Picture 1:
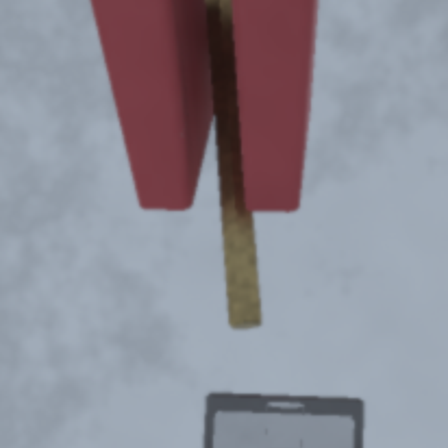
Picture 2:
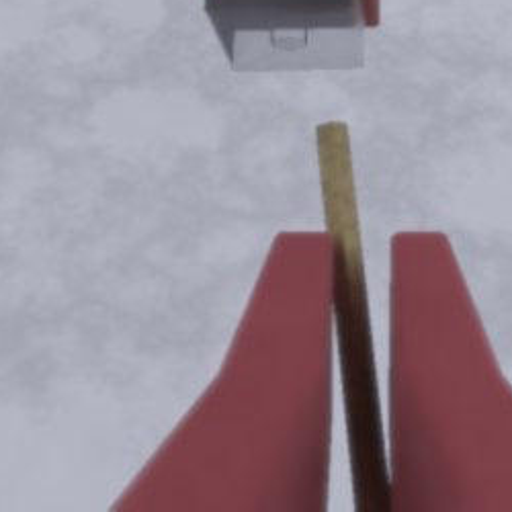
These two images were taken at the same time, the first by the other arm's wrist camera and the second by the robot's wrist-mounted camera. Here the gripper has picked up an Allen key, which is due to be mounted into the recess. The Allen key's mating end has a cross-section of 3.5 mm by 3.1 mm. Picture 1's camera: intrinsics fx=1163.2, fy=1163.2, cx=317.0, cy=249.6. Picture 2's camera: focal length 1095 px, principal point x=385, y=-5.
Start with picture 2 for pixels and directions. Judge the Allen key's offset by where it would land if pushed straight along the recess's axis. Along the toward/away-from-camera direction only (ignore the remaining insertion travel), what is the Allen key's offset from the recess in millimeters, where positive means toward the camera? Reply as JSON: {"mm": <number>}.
{"mm": -1.8}
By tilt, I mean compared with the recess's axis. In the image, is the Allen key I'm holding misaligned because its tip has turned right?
No
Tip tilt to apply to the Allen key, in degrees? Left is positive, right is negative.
-7°
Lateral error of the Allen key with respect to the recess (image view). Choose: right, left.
Right
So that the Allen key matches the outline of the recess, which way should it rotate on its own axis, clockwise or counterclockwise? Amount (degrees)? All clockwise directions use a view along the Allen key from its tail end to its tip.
5 degrees counterclockwise
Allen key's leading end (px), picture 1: x=245, y=326
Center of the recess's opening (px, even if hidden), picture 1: x=285, y=405
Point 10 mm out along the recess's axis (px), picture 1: x=289, y=298
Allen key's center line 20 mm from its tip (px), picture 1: x=230, y=129
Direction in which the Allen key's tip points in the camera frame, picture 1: [0.09, 0.96, -0.26]
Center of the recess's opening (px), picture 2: x=288, y=43
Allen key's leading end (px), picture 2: x=331, y=126
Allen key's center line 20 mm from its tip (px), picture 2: x=355, y=344
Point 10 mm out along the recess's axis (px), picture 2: x=284, y=143
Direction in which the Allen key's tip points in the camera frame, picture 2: [-0.13, -0.89, 0.44]
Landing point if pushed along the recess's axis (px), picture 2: x=332, y=52
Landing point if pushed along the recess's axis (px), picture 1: x=241, y=406
